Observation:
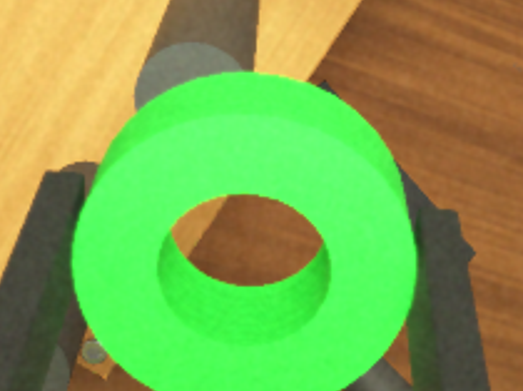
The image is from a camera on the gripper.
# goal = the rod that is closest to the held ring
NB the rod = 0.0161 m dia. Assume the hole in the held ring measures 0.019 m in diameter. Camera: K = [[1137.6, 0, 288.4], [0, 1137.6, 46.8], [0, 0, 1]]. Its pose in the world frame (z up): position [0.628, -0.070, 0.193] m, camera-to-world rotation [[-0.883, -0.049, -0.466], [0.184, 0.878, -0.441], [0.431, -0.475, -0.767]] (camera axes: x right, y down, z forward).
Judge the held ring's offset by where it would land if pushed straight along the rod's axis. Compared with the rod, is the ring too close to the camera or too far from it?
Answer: Too far
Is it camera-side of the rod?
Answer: No.
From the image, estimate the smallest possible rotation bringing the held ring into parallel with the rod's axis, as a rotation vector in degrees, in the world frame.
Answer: [4, -1, -1]
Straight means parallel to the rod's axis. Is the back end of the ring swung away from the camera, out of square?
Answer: Yes
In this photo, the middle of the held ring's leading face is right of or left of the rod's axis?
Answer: right
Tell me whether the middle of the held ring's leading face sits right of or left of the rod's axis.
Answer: right
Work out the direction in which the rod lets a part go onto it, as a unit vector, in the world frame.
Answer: [-0.43, -0.67, -0.61]
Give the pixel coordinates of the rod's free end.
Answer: (192, 99)
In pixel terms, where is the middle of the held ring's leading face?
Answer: (248, 217)
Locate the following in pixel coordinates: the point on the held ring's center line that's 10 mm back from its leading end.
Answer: (245, 261)
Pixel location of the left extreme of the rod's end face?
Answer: (134, 90)
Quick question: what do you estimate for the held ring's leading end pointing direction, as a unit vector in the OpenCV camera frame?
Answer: [0.01, -0.34, 0.94]
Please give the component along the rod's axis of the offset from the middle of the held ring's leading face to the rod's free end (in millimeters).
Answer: 23.1 mm
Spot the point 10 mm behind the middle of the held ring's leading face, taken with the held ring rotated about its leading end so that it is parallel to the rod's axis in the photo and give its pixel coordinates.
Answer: (245, 255)
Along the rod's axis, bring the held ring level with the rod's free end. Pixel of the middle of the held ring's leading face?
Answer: (253, 147)
